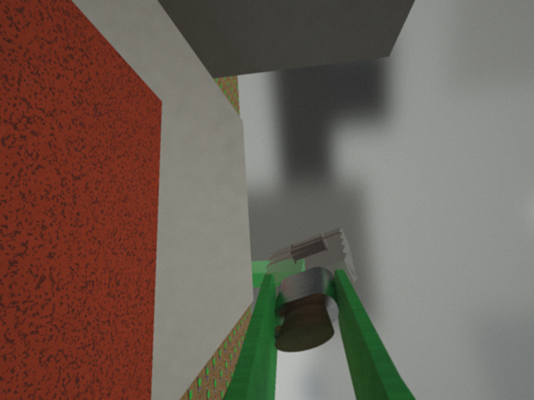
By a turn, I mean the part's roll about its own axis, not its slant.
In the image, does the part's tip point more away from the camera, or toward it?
Away

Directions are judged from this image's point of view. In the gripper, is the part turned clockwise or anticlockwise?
Anticlockwise
